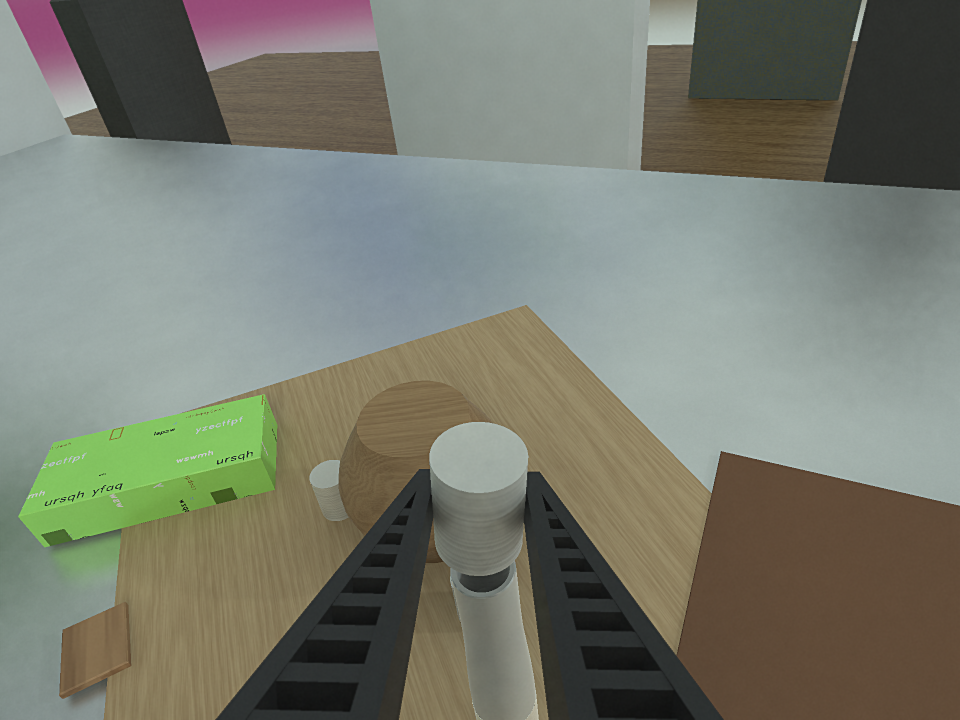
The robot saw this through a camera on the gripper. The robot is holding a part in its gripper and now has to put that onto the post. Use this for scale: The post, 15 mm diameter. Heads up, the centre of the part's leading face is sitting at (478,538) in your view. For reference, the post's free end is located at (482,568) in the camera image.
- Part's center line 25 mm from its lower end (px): (478,456)
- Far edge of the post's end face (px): (478,541)
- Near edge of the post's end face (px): (487,597)
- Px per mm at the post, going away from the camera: 3.8
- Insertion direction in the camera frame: [0.10, 0.80, 0.59]
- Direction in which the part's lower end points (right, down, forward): [0.00, 0.81, 0.59]
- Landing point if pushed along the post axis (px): (482,564)
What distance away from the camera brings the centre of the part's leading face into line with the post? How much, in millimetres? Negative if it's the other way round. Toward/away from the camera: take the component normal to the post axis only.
-1.0
